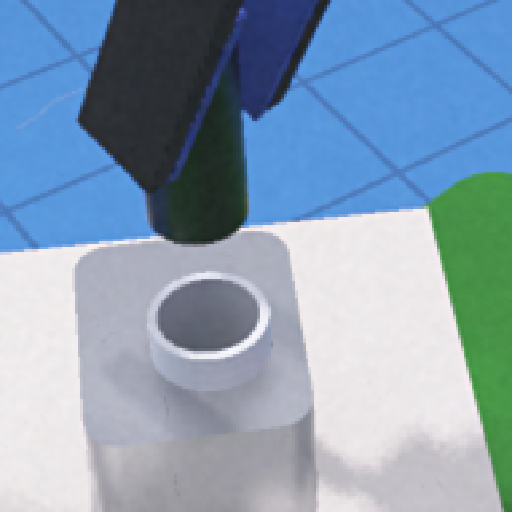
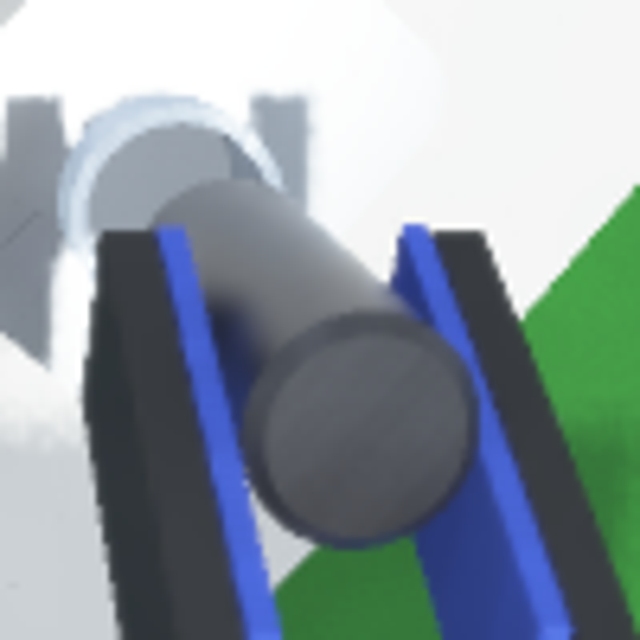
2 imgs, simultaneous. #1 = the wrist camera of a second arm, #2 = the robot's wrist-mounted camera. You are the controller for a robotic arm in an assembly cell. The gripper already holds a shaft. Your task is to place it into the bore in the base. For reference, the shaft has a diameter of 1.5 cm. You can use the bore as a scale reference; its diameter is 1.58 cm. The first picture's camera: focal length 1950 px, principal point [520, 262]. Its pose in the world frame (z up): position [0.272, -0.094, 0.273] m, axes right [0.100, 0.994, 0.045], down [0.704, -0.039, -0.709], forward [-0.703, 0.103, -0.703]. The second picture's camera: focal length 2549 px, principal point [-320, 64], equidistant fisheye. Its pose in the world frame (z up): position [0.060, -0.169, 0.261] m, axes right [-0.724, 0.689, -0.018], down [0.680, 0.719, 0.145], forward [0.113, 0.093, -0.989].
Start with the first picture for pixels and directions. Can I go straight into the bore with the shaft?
Yes. It's lined up and straight, so slide it straight in.
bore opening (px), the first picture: [208, 315]
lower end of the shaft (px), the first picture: [198, 216]
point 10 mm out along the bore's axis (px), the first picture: [204, 269]
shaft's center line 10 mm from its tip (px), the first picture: [193, 165]
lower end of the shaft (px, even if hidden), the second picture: [225, 271]
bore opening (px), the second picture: [178, 215]
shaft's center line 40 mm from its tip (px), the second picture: [349, 416]
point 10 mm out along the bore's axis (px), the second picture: [200, 241]
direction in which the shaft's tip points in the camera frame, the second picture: [0.02, -0.14, 0.99]
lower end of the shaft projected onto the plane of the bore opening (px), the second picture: [178, 215]
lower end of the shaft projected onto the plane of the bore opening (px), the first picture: [208, 315]
